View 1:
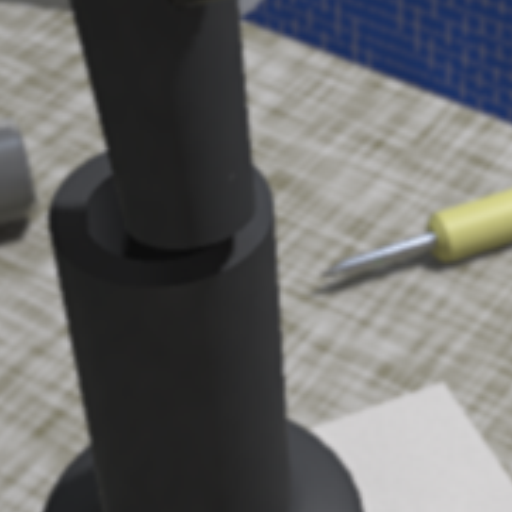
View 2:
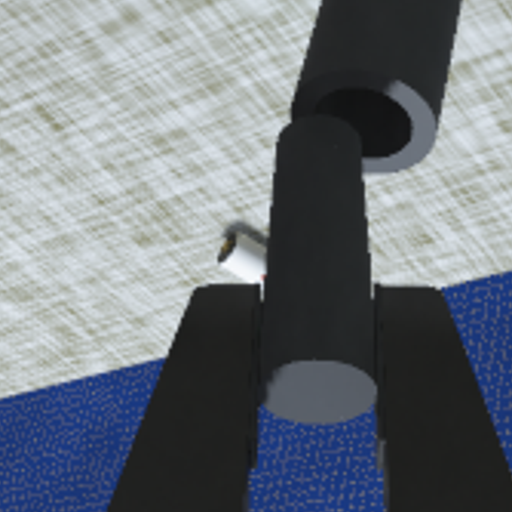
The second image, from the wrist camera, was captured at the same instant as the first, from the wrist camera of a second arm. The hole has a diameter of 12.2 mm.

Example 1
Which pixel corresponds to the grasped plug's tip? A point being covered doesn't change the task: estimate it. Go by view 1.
[190, 212]
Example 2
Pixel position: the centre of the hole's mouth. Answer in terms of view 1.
[161, 209]
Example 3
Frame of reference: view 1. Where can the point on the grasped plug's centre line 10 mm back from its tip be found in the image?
[170, 94]
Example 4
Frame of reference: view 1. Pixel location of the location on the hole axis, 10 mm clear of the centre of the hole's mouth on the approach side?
[148, 107]
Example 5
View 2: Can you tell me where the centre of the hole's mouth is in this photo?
[362, 124]
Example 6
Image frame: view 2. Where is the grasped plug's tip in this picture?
[318, 144]
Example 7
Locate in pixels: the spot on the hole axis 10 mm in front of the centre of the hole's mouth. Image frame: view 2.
[347, 186]
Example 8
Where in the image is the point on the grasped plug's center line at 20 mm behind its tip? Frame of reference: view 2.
[317, 278]
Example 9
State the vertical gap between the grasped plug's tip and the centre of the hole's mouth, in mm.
3.1
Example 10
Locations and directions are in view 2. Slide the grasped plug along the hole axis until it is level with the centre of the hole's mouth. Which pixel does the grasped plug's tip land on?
[323, 125]
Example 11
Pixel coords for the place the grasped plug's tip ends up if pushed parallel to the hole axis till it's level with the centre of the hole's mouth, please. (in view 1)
[194, 243]
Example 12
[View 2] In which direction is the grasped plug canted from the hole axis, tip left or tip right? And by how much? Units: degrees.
11° left
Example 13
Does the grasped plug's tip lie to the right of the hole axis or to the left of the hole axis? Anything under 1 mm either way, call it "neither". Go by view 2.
left
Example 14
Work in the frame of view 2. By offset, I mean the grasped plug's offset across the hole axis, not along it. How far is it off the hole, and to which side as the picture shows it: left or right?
4.6 mm to the left
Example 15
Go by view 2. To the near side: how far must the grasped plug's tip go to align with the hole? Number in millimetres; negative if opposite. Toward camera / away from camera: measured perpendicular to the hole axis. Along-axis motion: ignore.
1.9
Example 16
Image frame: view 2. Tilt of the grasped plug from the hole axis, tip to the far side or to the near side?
far side
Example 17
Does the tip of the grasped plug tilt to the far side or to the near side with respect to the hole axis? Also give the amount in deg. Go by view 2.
2° to the far side
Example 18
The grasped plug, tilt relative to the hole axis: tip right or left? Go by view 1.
right
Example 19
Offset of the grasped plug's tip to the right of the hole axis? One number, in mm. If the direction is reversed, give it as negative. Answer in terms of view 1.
2.2
